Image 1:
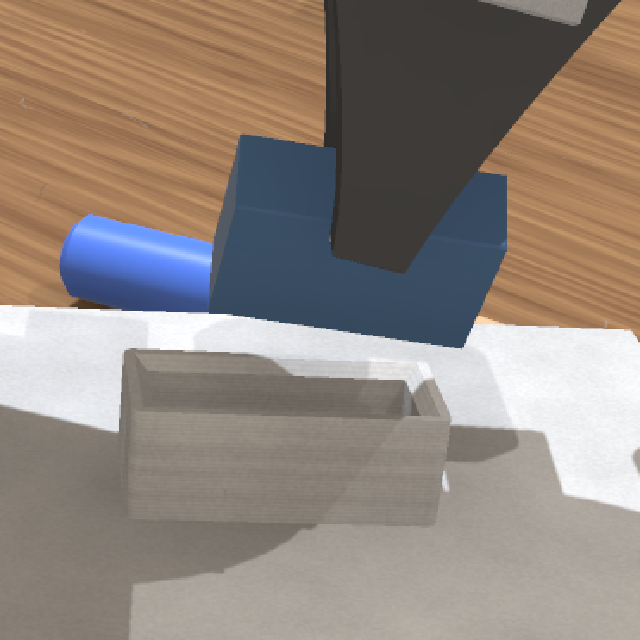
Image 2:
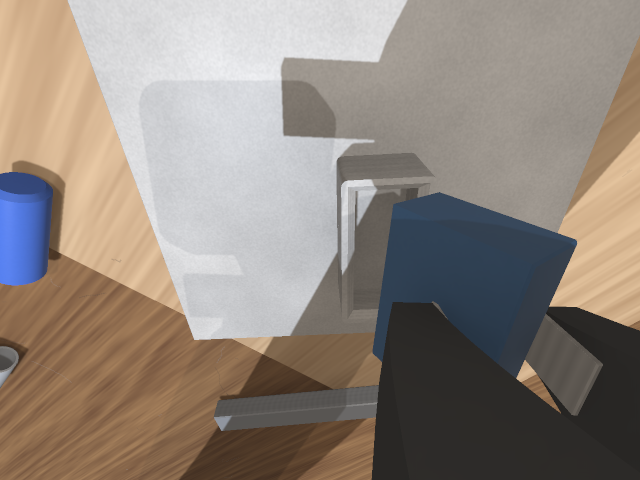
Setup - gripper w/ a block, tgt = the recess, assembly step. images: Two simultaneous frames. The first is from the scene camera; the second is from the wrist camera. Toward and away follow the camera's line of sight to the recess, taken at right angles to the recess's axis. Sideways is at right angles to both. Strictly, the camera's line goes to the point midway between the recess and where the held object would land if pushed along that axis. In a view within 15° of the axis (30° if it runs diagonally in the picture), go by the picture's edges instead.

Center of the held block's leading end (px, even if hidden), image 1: x=337, y=295
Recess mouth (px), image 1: x=285, y=384
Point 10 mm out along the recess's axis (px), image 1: x=291, y=322
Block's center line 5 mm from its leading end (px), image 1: x=344, y=275
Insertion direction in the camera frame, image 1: [-0.09, 0.87, 0.48]
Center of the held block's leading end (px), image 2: x=401, y=277
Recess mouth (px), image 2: x=383, y=260
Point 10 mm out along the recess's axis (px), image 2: x=391, y=284
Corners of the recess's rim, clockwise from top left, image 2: x=356, y=194, x=420, y=191, x=404, y=312, x=353, y=314
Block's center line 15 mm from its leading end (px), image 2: x=461, y=316
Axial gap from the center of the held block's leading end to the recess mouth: 14.9 mm
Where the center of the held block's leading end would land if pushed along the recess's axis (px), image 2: x=388, y=241
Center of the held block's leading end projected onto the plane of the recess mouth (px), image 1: x=326, y=388

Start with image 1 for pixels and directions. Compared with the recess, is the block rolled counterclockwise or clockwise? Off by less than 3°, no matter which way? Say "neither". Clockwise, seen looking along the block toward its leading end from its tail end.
Clockwise

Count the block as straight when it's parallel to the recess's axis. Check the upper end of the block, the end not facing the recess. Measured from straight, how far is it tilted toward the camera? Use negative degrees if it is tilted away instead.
32°

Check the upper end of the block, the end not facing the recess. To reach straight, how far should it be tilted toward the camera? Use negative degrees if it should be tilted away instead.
-32°

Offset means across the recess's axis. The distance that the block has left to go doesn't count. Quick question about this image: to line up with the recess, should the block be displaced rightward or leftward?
It should be displaced leftward.

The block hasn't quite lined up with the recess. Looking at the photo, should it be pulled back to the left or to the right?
It should be pulled back to the left.
